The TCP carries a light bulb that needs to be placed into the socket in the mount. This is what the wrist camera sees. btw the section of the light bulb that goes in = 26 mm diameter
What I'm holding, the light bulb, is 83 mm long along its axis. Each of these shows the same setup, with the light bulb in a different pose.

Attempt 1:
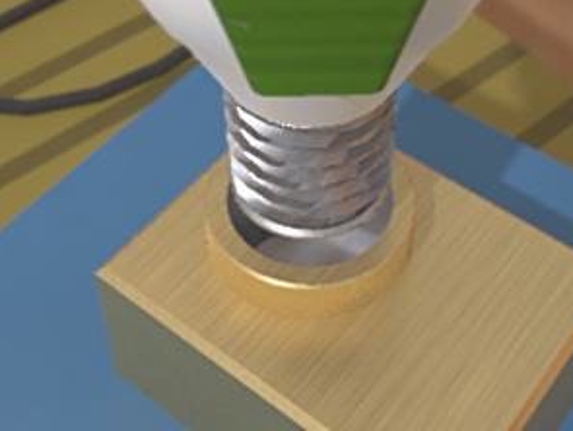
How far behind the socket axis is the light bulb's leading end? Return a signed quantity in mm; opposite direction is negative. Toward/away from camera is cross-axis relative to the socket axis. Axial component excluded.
0.3

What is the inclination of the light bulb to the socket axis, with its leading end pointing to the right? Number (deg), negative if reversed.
0

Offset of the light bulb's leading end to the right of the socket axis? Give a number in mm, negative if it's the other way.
0.0
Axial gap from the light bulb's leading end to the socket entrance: 4.3 mm

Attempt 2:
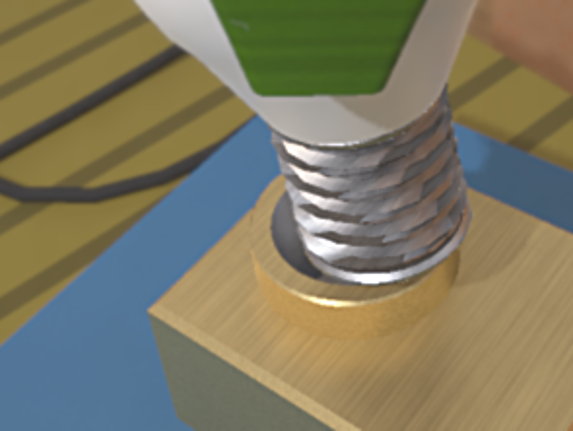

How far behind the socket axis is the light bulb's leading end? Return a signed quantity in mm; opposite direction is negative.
-11.1

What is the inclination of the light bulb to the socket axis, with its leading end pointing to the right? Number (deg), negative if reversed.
6

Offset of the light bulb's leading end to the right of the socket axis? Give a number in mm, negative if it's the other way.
5.0
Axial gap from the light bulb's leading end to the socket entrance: 9.4 mm

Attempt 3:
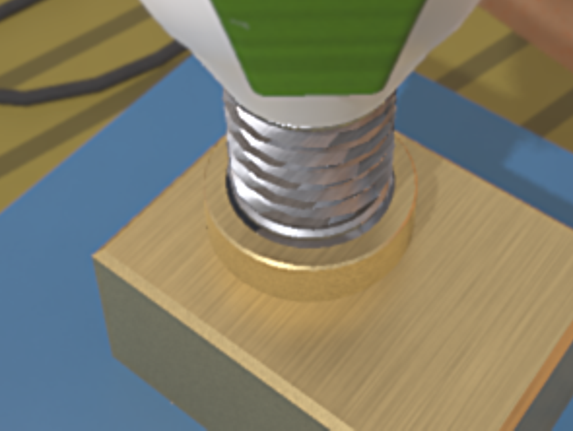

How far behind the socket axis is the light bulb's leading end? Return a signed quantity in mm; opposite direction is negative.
0.0

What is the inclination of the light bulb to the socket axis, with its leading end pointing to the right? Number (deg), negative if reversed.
0

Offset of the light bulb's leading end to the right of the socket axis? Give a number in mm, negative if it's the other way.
0.0
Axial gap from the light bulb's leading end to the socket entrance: 0.2 mm

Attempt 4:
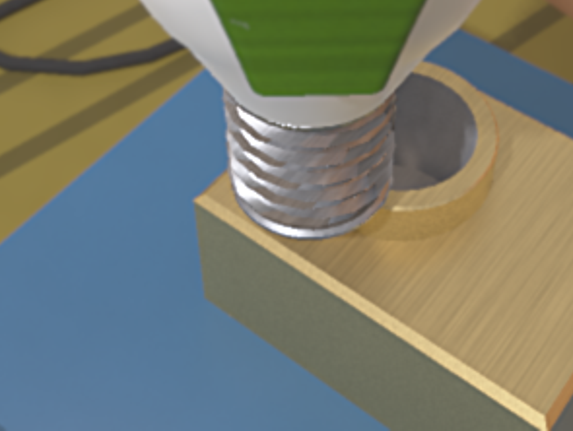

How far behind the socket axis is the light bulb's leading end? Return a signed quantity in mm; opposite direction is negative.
-14.2

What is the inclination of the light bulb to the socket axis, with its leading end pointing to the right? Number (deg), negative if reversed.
0

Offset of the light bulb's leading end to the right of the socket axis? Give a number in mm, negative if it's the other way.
-13.9
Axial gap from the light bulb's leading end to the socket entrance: 3.4 mm

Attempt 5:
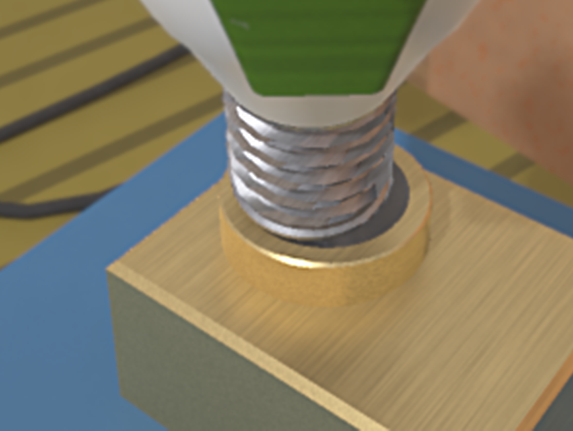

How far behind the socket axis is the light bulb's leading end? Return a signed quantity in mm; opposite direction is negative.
-0.3

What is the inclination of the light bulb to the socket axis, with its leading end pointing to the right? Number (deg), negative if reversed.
0

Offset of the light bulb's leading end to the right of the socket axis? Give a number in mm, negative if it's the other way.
-2.4
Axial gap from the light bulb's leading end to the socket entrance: 2.6 mm

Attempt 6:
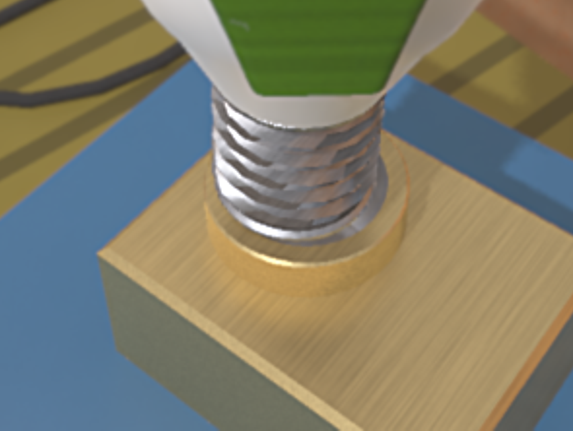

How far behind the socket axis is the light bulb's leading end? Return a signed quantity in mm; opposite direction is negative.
-5.0

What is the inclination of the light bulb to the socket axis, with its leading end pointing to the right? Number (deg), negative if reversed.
-3

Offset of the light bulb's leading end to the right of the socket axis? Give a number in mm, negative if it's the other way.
-2.1
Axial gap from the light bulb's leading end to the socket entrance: 6.0 mm

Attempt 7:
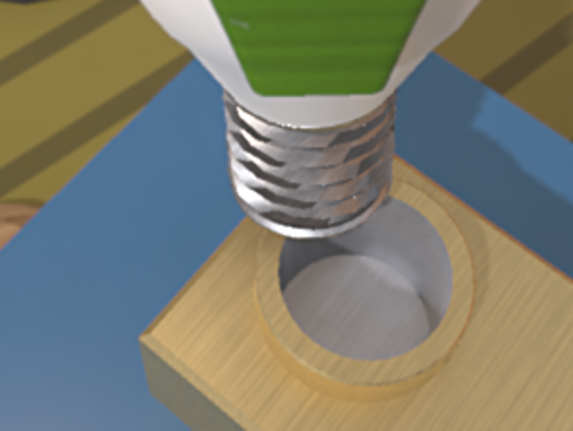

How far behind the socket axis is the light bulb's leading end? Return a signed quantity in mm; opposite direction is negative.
12.4

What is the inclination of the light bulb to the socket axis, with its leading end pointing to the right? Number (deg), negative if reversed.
5

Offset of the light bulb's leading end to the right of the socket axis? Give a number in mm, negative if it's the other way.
-11.0
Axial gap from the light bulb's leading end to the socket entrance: 3.0 mm

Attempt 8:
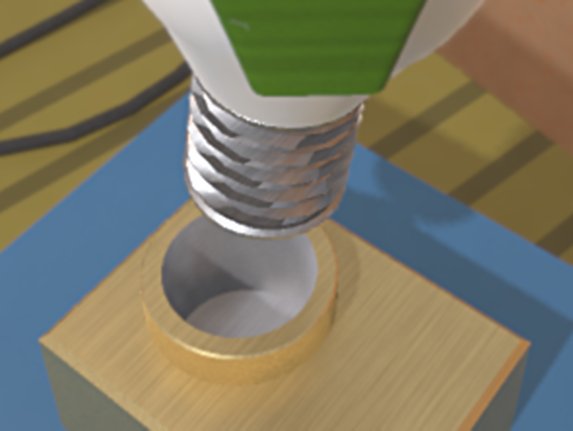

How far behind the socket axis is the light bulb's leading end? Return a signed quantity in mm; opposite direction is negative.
-0.8

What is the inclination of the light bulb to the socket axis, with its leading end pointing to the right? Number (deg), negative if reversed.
-8

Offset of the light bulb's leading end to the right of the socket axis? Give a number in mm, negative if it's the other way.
4.7
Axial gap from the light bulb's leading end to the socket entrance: 24.6 mm
